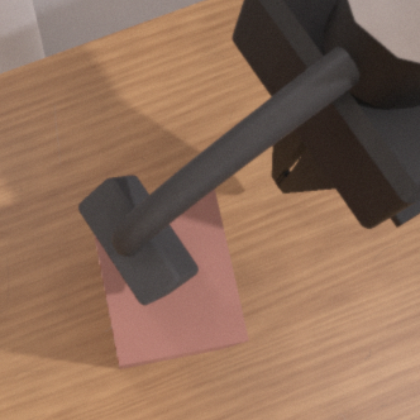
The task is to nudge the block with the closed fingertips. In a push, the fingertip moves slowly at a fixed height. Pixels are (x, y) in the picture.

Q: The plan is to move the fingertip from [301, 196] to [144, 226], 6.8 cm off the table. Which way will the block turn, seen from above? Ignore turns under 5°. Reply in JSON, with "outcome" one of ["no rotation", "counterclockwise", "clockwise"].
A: {"outcome": "counterclockwise"}
